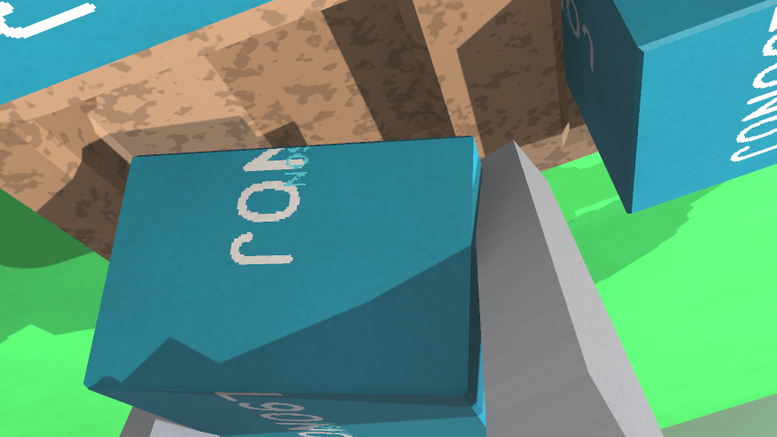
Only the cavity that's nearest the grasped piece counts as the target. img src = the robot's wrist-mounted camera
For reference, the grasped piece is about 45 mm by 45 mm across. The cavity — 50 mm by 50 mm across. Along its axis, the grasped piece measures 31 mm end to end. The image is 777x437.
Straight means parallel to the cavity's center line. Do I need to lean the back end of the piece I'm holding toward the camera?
Yes.
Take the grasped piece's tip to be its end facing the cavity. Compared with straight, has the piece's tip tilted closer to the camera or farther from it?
Closer to the camera.
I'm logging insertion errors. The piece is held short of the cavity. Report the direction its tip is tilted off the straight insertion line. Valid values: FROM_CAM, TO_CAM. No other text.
TO_CAM
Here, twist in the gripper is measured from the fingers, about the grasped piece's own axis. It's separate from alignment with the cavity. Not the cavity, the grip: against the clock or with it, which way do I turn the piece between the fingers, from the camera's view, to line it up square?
against
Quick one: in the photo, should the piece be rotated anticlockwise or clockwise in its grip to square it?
It should be rotated anticlockwise in its grip.
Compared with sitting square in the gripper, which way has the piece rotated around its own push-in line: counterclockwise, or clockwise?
It has rotated clockwise, by 23 degrees.
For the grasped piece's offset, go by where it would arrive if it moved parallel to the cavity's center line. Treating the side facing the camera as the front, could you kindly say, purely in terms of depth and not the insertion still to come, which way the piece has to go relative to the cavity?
Toward the front
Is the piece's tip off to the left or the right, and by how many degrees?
The right, 18°
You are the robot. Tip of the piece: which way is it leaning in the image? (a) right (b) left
a
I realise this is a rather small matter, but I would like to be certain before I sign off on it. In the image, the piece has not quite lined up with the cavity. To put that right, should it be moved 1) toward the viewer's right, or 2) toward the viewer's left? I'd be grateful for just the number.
2
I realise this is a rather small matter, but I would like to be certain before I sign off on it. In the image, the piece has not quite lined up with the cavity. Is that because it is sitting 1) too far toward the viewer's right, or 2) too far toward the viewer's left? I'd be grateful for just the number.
1
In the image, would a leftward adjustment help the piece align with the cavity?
Yes
